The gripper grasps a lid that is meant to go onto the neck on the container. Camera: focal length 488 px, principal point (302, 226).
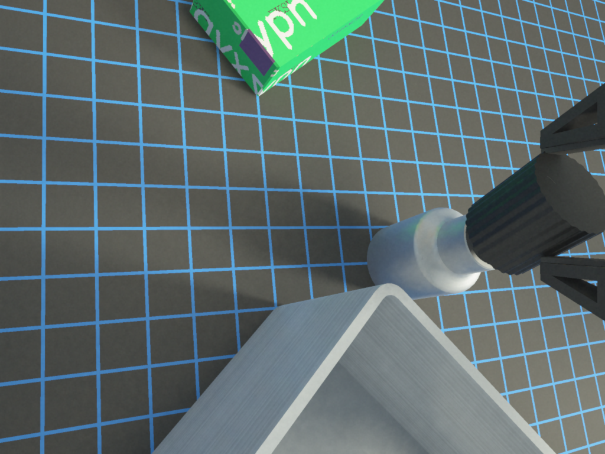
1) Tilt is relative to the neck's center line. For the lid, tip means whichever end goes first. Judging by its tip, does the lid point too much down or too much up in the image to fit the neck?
down
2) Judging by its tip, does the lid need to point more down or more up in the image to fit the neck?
up
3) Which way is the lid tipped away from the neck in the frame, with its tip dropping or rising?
dropping
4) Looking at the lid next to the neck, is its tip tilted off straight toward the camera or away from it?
Its tip is tilted off toward the camera.
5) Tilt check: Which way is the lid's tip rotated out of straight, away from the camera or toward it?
The tip is rotated 3° toward the camera.
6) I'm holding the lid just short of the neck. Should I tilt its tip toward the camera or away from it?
Away from the camera.
